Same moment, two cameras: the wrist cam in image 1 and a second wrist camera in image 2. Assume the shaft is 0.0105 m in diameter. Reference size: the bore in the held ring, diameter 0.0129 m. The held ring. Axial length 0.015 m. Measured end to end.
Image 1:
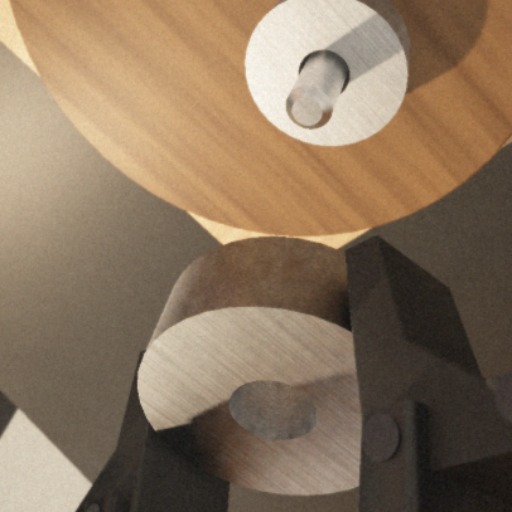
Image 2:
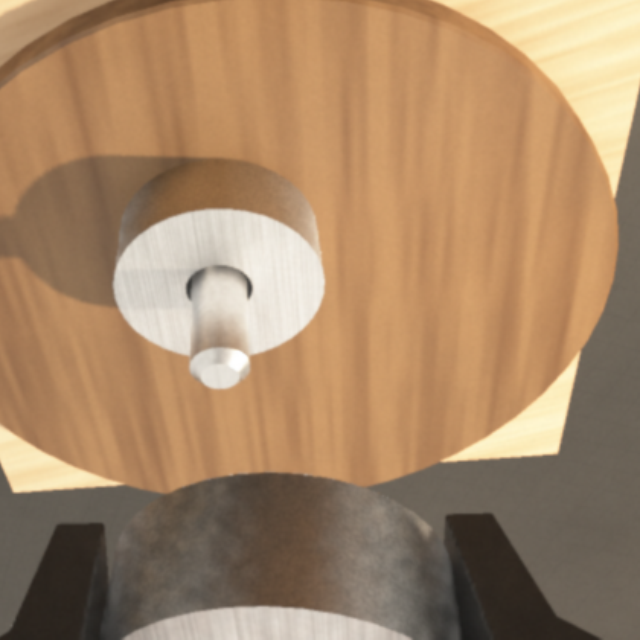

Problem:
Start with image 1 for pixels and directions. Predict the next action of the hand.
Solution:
Swing the held ring's back end 5 deg left and 2 deg to the far side, pivoting on its leading end. Shift the held ring 10.7 mm left and 16.0 mm to the near side. Then push it straight on.

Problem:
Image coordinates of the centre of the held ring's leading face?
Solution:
(286, 332)

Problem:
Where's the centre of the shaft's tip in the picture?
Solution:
(307, 111)

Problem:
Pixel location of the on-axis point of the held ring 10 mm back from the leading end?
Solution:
(277, 382)

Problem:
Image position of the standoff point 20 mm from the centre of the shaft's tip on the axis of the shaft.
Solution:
(285, 158)

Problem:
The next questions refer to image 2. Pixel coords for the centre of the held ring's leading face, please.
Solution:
(281, 574)

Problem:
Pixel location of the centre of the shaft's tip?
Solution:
(220, 376)

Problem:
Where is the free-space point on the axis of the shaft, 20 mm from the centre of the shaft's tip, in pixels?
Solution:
(221, 480)

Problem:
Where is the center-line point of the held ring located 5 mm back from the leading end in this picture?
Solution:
(280, 615)

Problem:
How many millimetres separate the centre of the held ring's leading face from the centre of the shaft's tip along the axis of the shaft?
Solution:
44.4 mm

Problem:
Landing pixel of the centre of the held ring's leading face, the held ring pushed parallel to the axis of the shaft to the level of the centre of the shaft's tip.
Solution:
(263, 303)

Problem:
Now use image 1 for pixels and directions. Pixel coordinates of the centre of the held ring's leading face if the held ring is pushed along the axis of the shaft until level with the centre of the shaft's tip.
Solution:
(331, 186)
